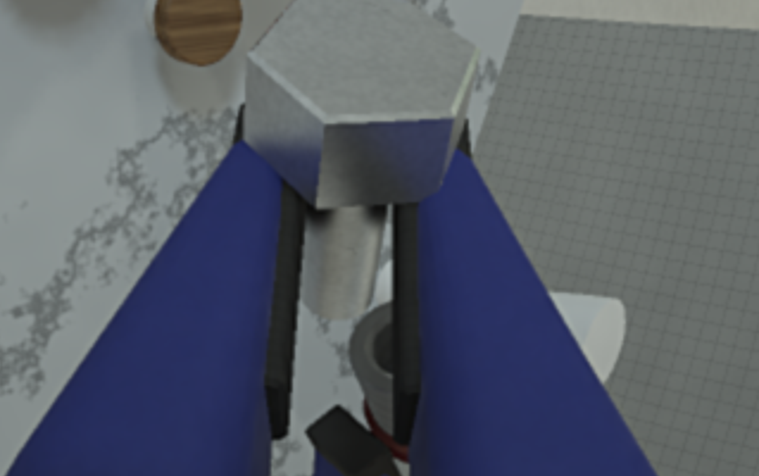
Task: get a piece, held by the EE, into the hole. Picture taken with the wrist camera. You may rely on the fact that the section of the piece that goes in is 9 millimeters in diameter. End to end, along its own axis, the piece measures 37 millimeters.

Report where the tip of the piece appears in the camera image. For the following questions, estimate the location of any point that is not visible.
(336, 291)
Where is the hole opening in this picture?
(406, 343)
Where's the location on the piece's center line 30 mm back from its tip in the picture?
(360, 103)
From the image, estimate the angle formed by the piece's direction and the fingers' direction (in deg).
95°
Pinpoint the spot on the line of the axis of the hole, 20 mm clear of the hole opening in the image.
(379, 260)
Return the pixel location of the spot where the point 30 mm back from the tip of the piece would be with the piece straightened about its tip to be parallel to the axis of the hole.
(268, 113)
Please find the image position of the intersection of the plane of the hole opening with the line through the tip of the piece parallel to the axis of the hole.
(369, 371)
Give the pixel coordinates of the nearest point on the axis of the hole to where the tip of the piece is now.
(378, 260)
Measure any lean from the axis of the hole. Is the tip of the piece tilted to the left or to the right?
The tip is tilted to the left.
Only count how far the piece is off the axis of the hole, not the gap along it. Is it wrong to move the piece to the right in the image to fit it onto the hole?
No
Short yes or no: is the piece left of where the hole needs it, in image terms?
Yes
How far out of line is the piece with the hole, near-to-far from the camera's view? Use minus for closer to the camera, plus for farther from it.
-3 mm
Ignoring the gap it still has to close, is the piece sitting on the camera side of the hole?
Yes
